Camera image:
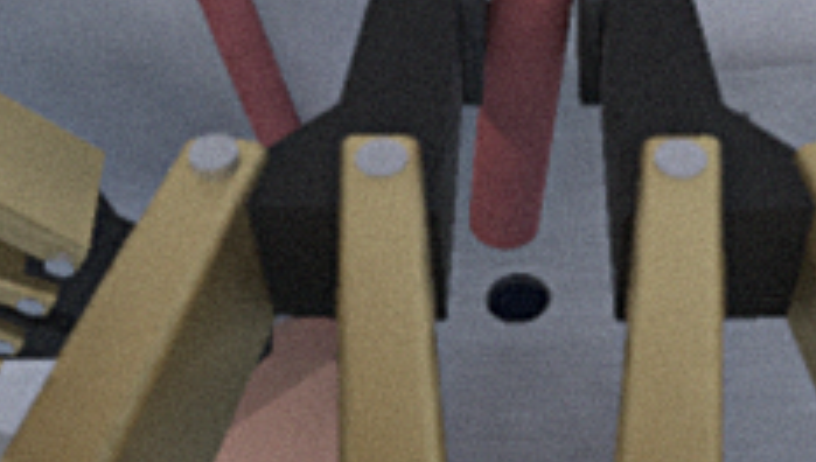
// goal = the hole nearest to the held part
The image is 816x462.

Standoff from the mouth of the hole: 21.7 mm
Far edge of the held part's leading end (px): (500, 195)
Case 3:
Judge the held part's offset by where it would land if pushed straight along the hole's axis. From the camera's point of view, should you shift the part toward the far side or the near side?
The far side
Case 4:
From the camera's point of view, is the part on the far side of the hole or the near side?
The near side
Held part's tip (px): (504, 222)
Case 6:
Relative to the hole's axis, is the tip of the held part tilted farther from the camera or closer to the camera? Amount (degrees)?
4° farther
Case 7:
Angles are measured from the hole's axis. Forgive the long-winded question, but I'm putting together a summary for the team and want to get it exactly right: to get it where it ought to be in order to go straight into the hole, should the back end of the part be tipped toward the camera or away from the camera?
Away
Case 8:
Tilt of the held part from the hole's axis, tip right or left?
Left
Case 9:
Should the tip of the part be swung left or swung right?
It should be swung right.
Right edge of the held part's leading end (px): (539, 220)
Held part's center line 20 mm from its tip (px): (515, 126)
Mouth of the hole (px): (518, 298)
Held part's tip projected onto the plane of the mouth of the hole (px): (516, 313)
